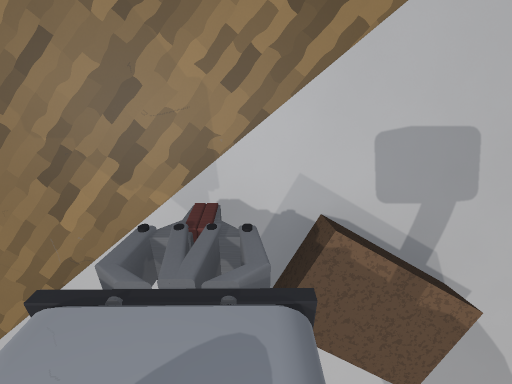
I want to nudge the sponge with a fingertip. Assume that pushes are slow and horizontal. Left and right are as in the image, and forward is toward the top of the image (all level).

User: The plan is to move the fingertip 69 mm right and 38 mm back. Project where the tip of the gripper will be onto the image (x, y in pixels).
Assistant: [329, 284]

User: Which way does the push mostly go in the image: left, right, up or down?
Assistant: right

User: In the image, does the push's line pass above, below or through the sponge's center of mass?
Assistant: Through it

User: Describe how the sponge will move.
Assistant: It slides along with almost no turn.

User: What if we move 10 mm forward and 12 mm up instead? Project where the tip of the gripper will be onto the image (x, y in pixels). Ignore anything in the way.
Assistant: [203, 211]
